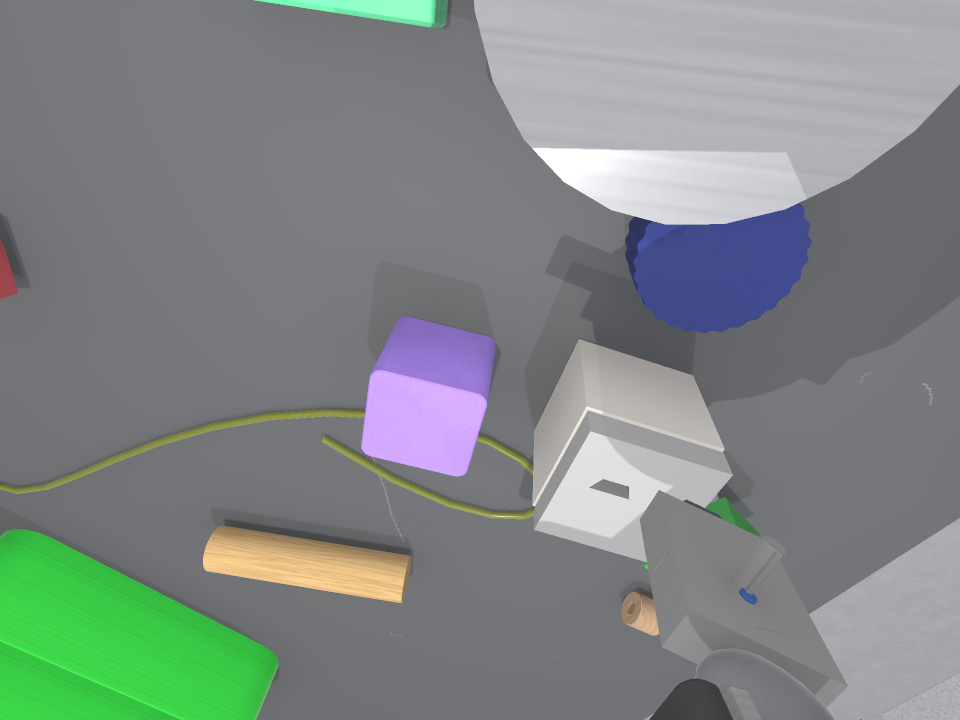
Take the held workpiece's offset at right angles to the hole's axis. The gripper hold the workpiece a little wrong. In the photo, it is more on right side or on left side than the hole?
Right side
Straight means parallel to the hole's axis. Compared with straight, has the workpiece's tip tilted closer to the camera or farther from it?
Farther from the camera.
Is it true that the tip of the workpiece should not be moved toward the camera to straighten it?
No
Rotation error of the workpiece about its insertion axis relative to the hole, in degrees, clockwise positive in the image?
+4
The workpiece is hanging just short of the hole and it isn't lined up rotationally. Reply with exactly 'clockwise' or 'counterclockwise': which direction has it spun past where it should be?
clockwise
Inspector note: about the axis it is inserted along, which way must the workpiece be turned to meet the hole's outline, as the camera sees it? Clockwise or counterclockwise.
counterclockwise
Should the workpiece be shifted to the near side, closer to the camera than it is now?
No
